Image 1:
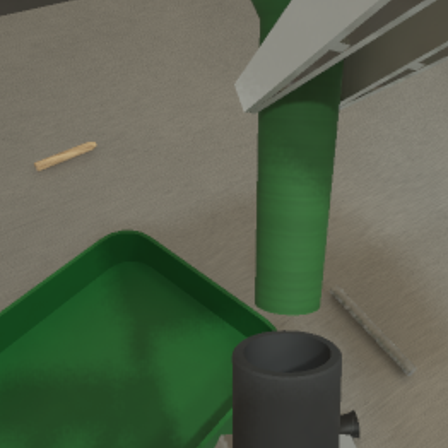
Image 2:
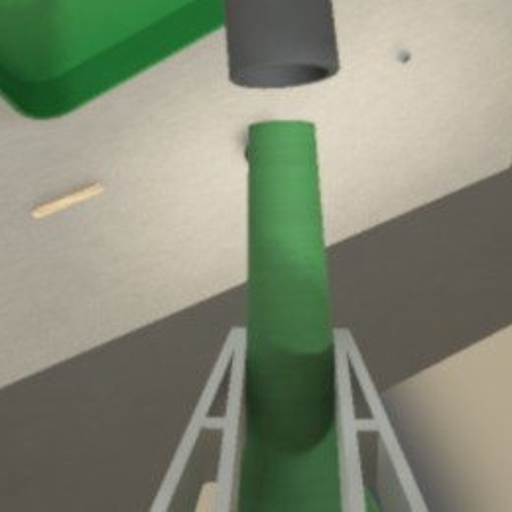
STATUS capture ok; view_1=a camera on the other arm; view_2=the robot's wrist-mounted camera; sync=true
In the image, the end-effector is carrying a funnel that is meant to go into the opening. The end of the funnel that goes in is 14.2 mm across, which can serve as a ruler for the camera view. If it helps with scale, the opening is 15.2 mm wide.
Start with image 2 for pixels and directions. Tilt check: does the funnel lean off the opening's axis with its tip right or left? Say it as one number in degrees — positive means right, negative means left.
3

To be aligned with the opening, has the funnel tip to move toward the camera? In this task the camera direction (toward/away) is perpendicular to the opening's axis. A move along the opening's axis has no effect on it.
Yes
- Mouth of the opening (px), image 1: (287, 351)
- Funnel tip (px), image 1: (287, 304)
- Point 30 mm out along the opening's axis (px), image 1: (289, 180)
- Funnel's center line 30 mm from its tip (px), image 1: (297, 130)
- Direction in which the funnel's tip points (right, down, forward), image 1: [-0.05, 0.99, 0.15]
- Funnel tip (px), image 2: (281, 125)
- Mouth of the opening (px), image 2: (284, 77)
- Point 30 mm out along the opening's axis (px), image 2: (302, 261)
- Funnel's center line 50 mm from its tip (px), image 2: (293, 460)
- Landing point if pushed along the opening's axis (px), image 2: (277, 79)
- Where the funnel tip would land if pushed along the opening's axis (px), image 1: (286, 347)
